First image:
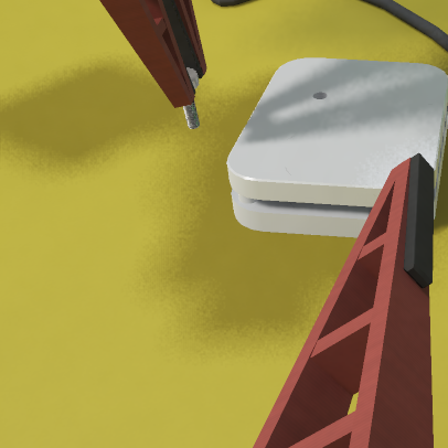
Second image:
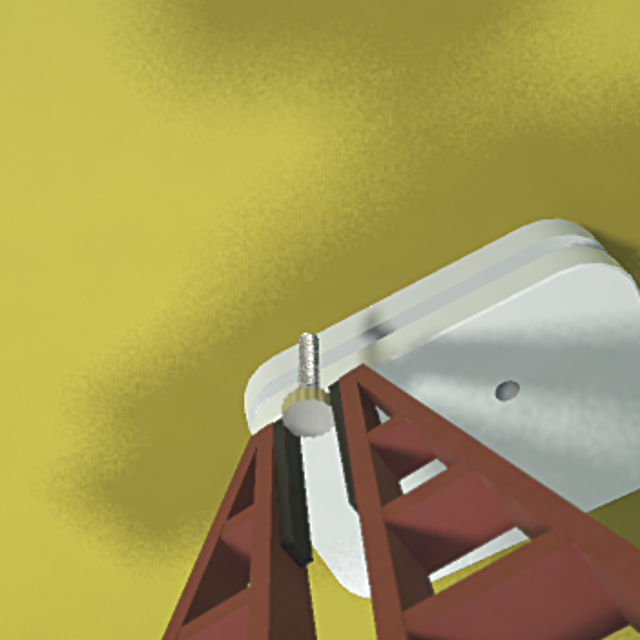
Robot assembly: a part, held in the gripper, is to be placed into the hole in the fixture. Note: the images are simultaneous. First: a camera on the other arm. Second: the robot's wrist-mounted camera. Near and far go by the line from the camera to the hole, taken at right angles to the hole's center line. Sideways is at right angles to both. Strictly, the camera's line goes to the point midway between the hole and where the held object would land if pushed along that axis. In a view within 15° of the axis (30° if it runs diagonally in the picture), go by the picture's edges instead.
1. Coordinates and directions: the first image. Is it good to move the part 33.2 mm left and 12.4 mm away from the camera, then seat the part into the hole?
Not yet. That move goes the wrong way. Swing the part's tail end 12° away from the camera, pivoting on its tip. Move the part 33.2 mm right and 12.4 mm away from the camera. Then push it straight in.
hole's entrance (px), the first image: (320, 95)
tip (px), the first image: (193, 125)
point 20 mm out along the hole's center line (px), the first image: (315, 29)
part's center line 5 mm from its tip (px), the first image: (190, 110)
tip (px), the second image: (308, 339)
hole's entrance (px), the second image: (507, 391)
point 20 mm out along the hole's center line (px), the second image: (556, 473)
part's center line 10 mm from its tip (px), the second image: (309, 387)
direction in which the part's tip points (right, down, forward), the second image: [0.04, -0.70, 0.71]
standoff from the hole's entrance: 2.2 mm
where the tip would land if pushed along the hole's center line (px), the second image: (306, 331)
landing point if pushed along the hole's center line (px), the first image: (195, 132)

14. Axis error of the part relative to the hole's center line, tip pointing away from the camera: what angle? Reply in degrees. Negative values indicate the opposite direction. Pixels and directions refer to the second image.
-2

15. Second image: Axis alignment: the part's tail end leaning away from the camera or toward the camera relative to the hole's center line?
away
